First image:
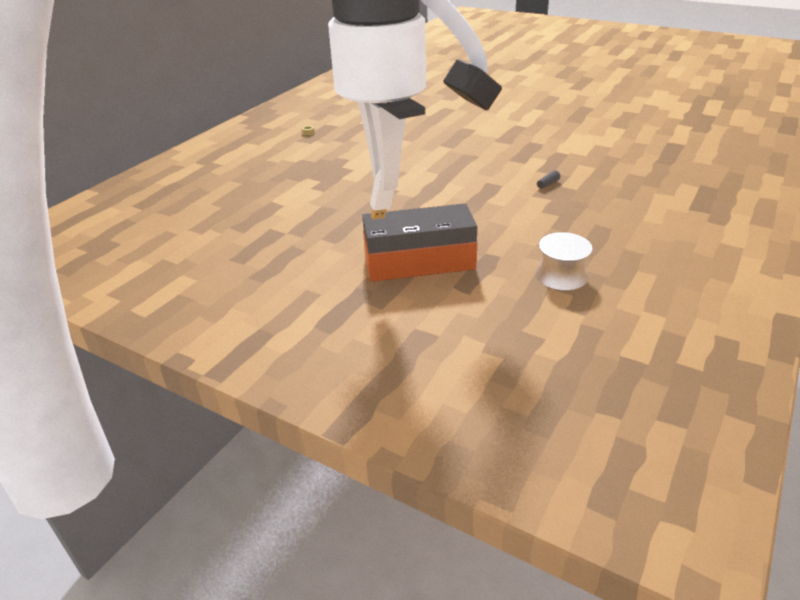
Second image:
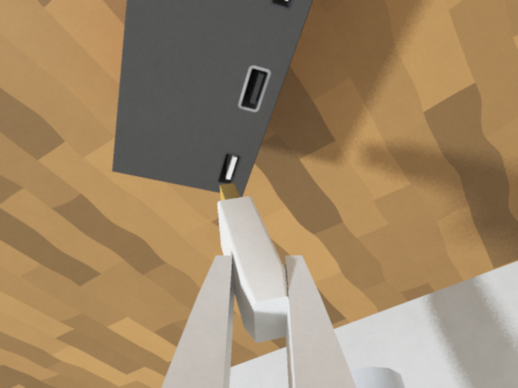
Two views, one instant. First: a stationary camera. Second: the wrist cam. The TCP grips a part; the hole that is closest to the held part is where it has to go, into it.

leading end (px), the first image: (377, 217)
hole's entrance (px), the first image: (378, 232)
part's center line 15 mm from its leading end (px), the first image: (380, 203)
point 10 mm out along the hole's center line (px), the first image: (378, 222)
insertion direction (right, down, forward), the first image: [0.03, 0.80, 0.60]
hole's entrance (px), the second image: (228, 169)
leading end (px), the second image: (228, 200)
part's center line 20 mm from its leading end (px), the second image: (241, 238)
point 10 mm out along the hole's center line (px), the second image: (228, 188)
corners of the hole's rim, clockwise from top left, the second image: (226, 153), (240, 156), (231, 184), (218, 181)
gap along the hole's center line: 16 mm
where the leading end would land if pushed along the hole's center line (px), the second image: (228, 169)
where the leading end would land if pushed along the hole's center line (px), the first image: (378, 232)
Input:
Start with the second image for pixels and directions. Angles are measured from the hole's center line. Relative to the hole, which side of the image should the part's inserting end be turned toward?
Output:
Right
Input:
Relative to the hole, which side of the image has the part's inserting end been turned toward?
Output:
Left
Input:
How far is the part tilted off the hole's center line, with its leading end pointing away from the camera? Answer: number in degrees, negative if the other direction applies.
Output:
10
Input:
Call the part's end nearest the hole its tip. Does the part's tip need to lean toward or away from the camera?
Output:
It needs to lean toward the camera.
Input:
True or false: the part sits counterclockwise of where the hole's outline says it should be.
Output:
True.
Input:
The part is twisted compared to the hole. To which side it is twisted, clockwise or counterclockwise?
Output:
Counterclockwise
